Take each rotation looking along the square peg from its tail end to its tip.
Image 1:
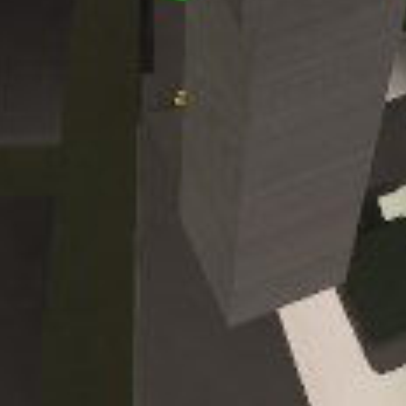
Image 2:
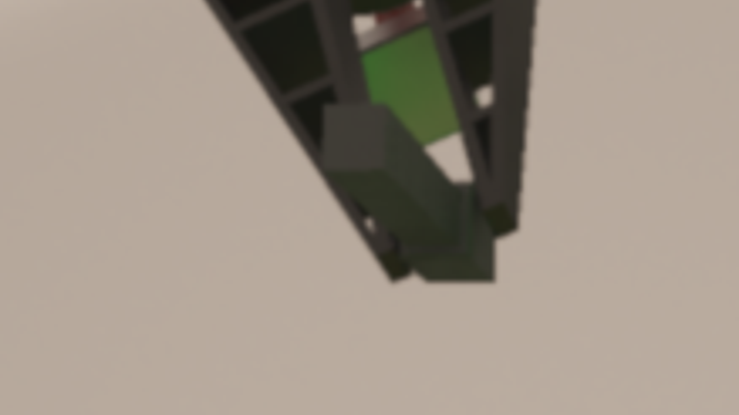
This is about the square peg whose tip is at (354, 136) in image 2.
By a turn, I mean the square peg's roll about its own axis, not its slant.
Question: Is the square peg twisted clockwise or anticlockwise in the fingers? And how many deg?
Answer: Anticlockwise, 22 deg
